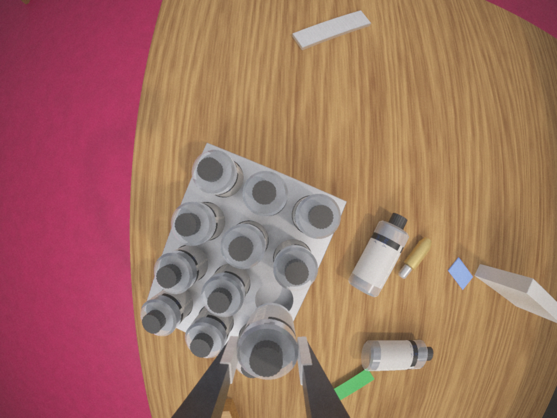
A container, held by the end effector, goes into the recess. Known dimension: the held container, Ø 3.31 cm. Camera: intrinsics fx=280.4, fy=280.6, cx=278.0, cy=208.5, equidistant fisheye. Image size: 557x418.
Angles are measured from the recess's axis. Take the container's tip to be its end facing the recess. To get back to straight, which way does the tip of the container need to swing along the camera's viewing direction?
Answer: Toward the camera
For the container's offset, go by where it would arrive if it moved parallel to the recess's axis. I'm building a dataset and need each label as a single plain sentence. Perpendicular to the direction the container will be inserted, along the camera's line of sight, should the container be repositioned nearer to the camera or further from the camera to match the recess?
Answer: It should be repositioned nearer to the camera.
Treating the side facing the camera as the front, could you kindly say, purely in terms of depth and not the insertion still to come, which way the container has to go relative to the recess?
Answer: Toward the front
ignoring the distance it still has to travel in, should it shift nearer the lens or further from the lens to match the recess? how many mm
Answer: nearer the lens, 3 mm
